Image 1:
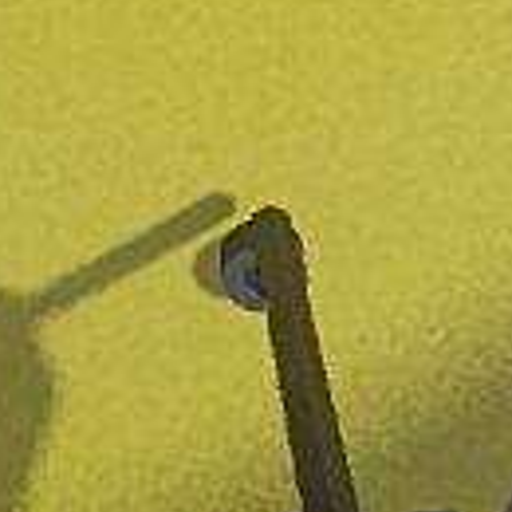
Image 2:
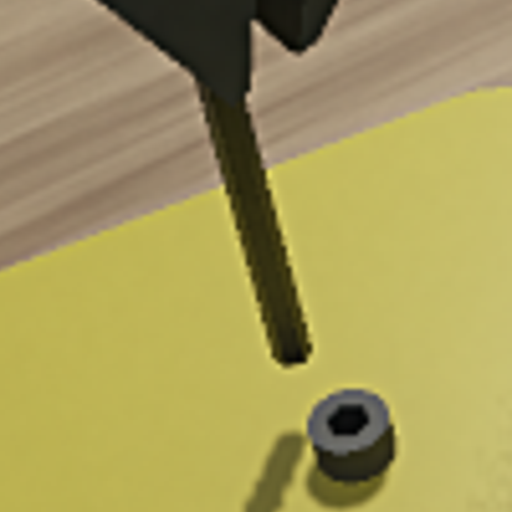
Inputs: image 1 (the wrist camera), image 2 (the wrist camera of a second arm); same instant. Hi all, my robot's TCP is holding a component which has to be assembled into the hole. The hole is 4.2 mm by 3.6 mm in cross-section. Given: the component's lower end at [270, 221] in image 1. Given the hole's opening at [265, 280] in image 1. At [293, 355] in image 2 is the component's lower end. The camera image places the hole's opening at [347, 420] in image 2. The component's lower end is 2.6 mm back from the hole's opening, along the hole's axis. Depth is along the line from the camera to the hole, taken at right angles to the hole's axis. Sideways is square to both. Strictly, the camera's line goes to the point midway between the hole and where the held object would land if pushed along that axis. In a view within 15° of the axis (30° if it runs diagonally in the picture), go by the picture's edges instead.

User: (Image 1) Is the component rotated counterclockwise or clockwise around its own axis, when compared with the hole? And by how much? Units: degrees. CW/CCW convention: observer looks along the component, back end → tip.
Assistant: Hard to tell from this view: somewhere between 7° counterclockwise and 36° counterclockwise. A closer look or another angle would help.
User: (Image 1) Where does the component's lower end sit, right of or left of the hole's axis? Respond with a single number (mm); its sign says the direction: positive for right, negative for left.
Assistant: 1.0
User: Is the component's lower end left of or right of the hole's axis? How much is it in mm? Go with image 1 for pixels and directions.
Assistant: 1.0 mm right
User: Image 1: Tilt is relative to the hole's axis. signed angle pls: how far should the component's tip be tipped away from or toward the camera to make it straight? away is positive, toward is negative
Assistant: -2°
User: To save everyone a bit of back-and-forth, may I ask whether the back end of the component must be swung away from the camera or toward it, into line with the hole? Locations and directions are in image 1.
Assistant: Away
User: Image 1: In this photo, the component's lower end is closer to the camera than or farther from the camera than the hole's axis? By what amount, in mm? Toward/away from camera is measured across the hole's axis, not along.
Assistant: 8.5 mm closer
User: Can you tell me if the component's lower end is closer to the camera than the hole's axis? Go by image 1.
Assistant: yes
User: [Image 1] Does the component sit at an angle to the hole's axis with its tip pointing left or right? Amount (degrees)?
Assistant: 2° left
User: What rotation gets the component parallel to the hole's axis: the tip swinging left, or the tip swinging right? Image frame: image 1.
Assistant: right
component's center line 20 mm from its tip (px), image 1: [297, 358]
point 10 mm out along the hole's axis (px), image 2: [328, 353]
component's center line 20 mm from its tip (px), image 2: [253, 208]
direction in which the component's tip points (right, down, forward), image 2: [0.03, 0.70, 0.71]
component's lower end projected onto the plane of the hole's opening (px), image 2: [298, 372]
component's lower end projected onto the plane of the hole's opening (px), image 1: [268, 205]
